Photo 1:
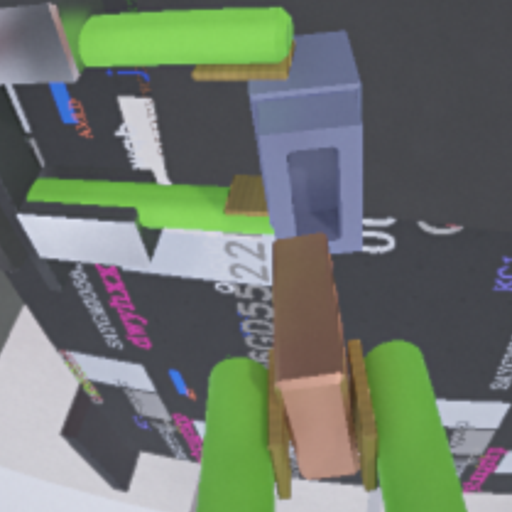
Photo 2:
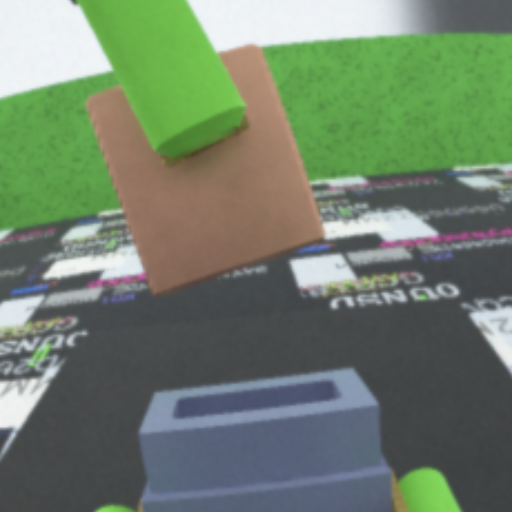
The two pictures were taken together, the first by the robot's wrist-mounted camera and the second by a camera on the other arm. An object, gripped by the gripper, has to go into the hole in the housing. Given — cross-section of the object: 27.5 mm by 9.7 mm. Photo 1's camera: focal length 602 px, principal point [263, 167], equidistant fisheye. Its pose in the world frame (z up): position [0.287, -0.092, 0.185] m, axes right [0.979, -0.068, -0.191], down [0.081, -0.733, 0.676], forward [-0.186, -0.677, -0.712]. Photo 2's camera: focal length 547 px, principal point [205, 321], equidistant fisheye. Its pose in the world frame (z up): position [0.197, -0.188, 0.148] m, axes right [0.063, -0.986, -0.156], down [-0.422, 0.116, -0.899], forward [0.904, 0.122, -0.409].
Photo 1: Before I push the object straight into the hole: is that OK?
Not yet. Swing the object's tail end 11 deg away from the camera, pivoting on its leading end. Roll it 4 deg clockwise, as seen from its tail end. Shift the object 3.4 mm right. Then push it straight in.

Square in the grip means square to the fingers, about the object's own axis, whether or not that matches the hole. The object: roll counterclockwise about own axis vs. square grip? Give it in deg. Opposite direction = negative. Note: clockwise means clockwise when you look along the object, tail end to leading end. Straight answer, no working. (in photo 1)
+4
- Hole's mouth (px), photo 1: [316, 199]
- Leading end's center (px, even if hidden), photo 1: [309, 289]
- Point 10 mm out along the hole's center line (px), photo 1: [321, 235]
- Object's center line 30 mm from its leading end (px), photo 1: [320, 425]
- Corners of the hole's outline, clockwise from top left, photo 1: [285, 151], [338, 146], [342, 239], [296, 244]
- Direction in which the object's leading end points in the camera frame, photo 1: [0.00, -0.53, 0.85]
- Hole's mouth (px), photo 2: [256, 399]
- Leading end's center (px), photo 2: [239, 267]
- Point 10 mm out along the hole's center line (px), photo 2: [249, 342]
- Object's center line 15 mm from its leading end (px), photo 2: [208, 175]
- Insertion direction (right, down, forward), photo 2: [0.14, 0.97, 0.20]
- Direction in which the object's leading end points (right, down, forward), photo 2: [0.32, 0.93, 0.19]
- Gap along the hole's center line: 23.0 mm
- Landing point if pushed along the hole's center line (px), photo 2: [256, 406]
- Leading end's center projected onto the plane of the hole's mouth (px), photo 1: [300, 201]

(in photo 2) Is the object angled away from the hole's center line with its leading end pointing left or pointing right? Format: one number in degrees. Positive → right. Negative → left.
+11

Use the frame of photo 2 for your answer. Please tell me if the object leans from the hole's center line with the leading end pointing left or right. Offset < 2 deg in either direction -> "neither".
Right
